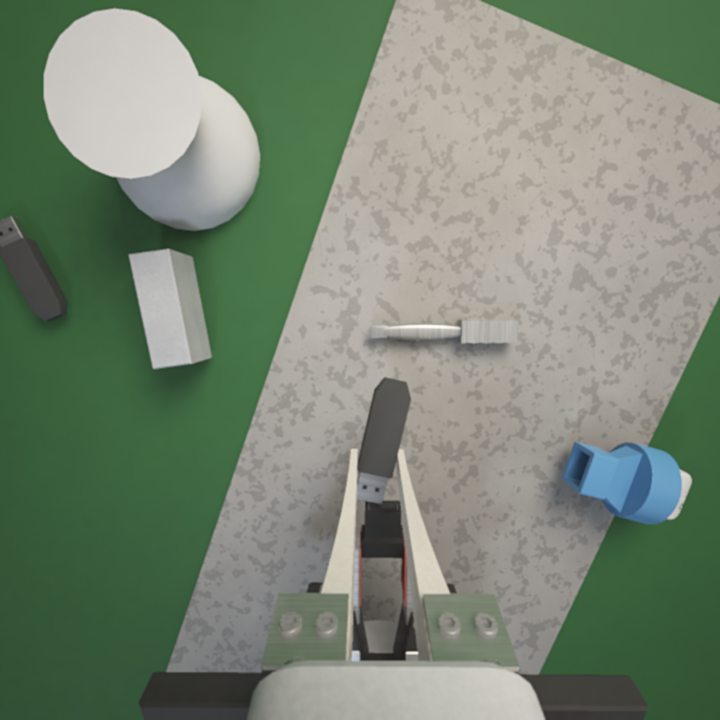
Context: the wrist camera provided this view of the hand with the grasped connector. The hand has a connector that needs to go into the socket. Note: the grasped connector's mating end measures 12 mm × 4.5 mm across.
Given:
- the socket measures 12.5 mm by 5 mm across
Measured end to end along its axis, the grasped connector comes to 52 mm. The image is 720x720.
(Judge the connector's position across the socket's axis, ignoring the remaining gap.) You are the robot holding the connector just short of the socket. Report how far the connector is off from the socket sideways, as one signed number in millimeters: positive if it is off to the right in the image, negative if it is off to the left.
-6 mm
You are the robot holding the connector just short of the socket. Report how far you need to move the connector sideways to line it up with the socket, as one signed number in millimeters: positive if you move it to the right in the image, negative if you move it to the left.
+6 mm
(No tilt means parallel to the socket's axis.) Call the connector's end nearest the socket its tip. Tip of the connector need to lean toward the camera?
No
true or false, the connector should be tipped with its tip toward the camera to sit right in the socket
false
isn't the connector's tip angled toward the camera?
yes
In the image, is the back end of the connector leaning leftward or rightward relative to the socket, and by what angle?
Rightward, 12°
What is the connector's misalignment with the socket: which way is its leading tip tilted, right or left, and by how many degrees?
Left, 12 degrees
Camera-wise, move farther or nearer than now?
Nearer
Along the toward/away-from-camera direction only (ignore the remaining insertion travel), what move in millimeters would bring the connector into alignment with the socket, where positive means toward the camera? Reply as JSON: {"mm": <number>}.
{"mm": 2}
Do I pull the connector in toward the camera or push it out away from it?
Pull it in toward the camera, 2 mm.
